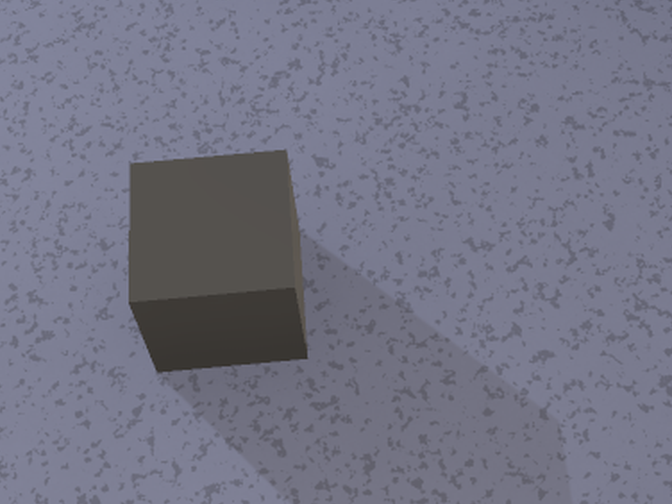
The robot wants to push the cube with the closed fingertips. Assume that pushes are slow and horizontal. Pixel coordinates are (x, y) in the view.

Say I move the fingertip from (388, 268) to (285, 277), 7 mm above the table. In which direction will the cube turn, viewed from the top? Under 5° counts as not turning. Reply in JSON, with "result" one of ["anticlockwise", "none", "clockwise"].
{"result": "none"}
